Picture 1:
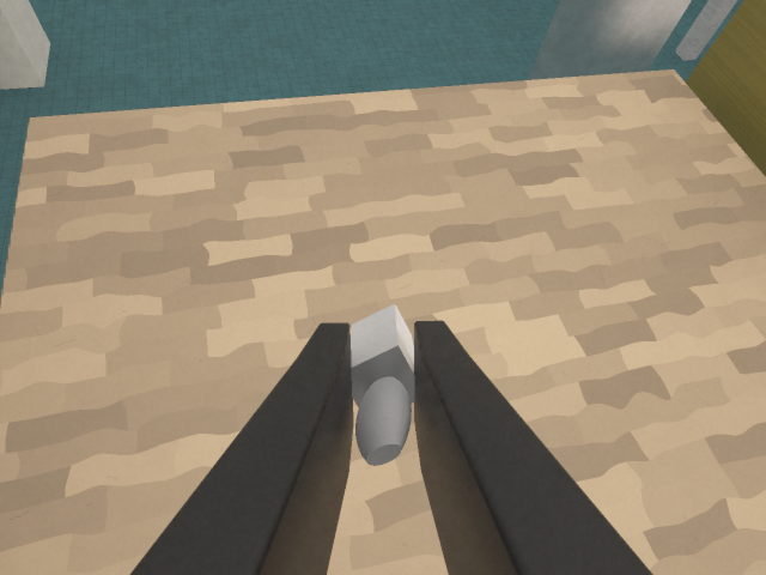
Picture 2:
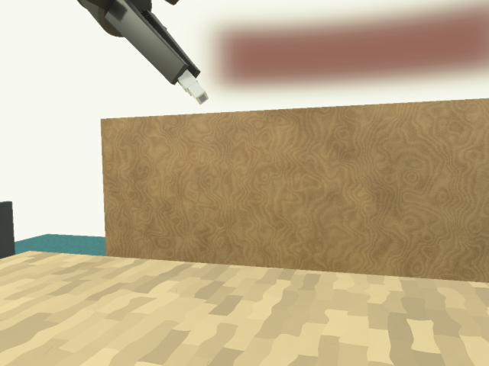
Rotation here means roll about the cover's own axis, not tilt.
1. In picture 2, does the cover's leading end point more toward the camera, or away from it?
Toward
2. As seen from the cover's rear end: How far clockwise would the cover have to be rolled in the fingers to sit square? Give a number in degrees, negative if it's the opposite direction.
26
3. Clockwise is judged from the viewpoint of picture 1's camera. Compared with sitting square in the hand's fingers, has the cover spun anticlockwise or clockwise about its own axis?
Anticlockwise
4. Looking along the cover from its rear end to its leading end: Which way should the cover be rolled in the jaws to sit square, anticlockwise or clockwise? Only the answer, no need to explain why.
Clockwise
